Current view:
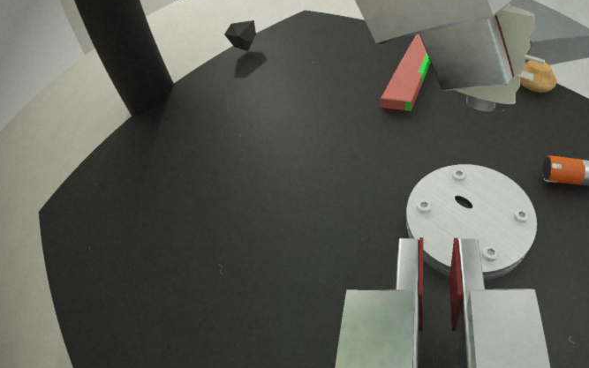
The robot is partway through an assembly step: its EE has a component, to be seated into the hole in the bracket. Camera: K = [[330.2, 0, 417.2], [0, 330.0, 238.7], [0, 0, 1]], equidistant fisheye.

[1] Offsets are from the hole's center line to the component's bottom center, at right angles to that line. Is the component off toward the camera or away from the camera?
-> toward the camera

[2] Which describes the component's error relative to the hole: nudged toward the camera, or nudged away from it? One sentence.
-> It's nudged toward the camera.

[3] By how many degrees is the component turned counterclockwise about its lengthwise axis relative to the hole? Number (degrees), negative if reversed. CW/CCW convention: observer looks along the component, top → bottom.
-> 21

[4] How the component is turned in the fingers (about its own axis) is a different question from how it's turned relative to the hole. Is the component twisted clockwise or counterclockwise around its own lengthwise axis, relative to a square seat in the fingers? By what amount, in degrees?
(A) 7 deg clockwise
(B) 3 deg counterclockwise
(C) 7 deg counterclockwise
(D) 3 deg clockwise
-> C
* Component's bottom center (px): [480, 106]
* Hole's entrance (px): [463, 202]
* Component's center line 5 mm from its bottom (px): [482, 94]
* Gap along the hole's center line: 54.7 mm
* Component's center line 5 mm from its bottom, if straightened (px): [482, 94]
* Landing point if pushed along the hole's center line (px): [460, 204]
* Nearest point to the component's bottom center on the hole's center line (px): [483, 103]
